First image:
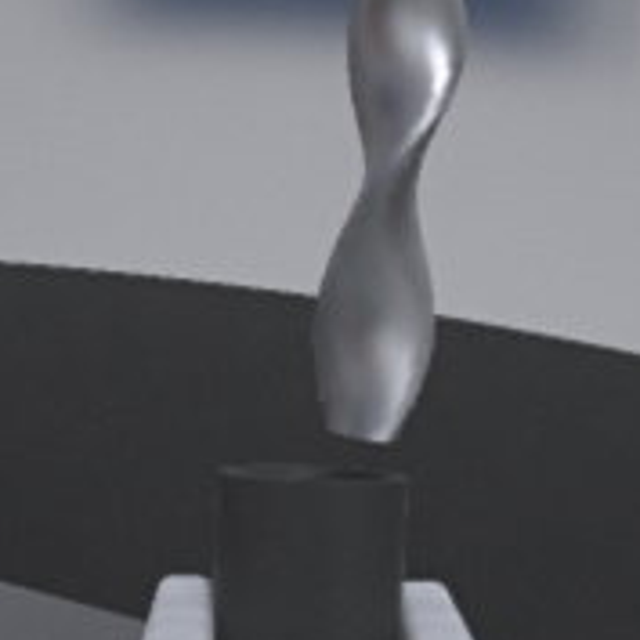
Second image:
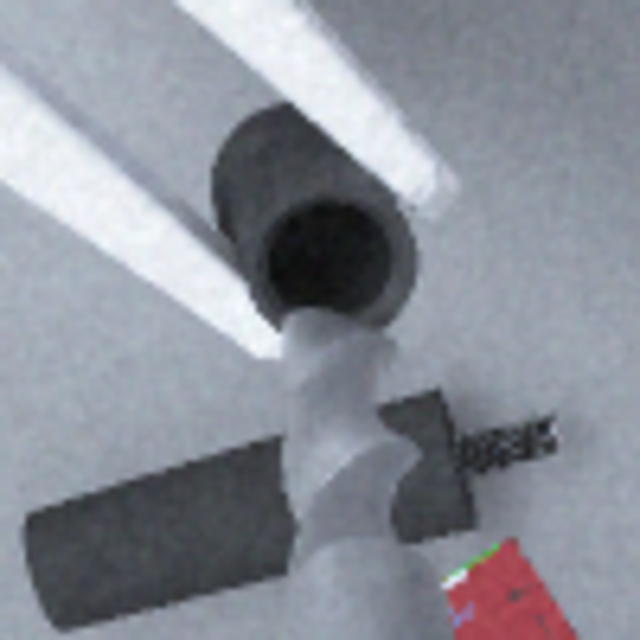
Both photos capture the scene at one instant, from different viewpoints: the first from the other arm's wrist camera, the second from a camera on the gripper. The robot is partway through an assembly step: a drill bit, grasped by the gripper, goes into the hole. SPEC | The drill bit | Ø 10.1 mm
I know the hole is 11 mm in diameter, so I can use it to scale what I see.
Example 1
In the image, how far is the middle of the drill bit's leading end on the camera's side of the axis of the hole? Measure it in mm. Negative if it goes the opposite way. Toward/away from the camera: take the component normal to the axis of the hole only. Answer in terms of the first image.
-4.8

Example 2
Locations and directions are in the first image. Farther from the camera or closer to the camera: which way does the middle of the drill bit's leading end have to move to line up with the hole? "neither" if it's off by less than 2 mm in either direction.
Closer

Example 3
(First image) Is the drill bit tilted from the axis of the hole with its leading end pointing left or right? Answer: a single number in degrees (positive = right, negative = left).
-4

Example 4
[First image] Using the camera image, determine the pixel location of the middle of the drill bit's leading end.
(360, 435)

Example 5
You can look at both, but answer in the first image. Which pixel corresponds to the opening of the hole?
(313, 473)

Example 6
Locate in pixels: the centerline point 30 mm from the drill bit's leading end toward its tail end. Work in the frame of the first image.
(402, 86)

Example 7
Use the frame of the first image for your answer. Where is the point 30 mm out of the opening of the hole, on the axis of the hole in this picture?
(328, 103)

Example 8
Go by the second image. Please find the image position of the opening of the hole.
(331, 265)

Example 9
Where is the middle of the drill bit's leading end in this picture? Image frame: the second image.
(338, 340)

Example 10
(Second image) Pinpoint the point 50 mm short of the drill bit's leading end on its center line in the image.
(363, 576)

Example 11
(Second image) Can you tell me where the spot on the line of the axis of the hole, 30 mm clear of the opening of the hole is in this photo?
(370, 360)

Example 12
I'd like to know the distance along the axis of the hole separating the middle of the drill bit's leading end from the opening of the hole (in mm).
3.0 mm

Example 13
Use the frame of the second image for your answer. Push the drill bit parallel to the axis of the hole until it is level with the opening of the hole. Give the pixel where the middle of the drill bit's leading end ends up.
(335, 331)

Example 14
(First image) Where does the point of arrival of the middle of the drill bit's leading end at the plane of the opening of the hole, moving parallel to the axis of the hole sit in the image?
(359, 470)
